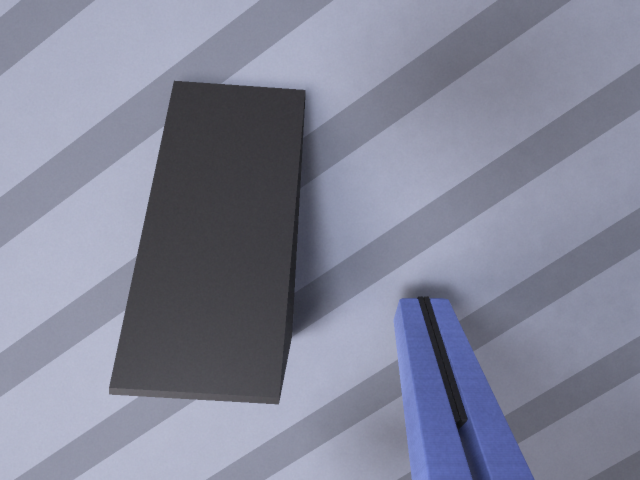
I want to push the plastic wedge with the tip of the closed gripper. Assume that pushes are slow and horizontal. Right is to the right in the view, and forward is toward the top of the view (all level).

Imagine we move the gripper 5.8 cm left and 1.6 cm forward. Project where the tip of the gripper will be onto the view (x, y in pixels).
(262, 265)

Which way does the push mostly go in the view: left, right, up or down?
left

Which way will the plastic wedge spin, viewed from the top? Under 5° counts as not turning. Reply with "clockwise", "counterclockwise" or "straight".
straight

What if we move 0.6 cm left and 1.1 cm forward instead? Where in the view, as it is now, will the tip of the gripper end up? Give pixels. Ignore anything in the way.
(403, 278)
